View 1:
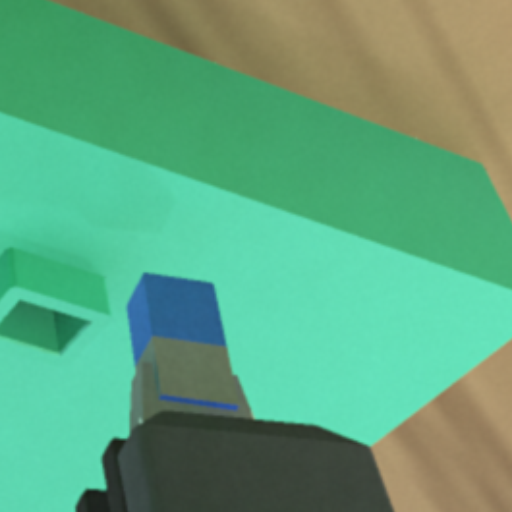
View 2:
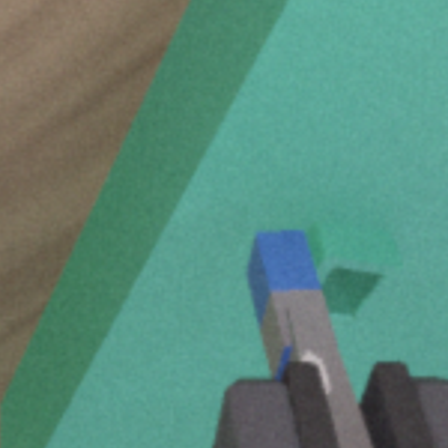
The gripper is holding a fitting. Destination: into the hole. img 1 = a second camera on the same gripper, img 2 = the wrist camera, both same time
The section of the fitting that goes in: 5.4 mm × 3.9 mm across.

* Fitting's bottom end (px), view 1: (169, 292)
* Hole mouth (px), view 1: (39, 328)
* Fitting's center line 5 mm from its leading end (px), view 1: (178, 348)
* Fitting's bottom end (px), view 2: (273, 250)
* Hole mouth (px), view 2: (343, 293)
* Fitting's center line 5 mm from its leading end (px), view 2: (287, 302)
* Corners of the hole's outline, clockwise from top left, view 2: (334, 268), (384, 276), (352, 317), (304, 310)
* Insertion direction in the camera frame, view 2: [-0.02, -0.65, 0.76]
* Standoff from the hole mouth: 1.2 mm
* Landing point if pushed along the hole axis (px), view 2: (270, 238)
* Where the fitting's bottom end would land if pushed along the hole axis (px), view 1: (166, 279)
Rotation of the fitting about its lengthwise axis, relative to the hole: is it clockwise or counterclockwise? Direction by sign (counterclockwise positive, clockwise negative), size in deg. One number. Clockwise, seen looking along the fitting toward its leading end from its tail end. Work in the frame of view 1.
14.5
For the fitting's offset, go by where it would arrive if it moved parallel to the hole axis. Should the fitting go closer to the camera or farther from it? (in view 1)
Farther
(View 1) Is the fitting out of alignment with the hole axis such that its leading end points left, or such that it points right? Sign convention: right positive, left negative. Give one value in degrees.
2.3
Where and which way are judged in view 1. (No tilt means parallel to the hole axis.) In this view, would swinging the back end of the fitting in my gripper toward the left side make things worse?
Yes
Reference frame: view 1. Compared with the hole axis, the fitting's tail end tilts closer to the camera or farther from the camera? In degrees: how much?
0.7° farther
